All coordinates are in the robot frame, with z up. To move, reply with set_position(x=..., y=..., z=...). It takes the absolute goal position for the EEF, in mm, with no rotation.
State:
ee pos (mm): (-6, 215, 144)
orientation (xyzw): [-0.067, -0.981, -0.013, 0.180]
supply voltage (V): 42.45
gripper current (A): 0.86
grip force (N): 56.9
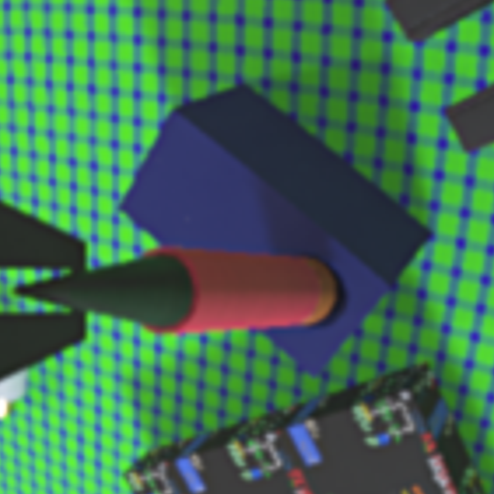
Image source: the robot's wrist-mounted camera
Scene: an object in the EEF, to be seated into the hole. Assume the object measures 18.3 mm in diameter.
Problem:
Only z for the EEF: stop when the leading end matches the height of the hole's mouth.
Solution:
set_position(x=-6, y=215, z=141)
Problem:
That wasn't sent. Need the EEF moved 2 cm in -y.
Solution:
set_position(x=-6, y=195, z=144)
